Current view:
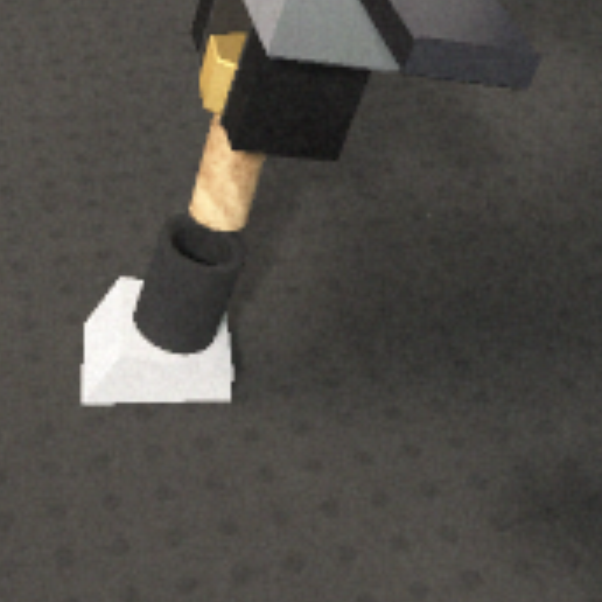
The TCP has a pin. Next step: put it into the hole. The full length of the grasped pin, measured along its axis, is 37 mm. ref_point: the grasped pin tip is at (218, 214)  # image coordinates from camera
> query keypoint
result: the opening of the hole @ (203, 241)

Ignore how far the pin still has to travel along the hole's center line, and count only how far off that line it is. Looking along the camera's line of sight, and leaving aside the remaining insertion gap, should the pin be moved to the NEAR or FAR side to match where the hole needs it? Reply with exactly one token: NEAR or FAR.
NEAR

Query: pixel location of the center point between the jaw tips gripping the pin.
(257, 98)

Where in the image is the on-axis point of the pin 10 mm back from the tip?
(229, 172)

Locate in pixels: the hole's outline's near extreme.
(197, 258)

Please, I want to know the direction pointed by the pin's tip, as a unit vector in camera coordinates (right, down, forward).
[-0.23, 0.89, 0.40]

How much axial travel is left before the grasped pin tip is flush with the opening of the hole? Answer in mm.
4.9 mm

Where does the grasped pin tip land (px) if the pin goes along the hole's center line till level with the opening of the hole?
(211, 232)
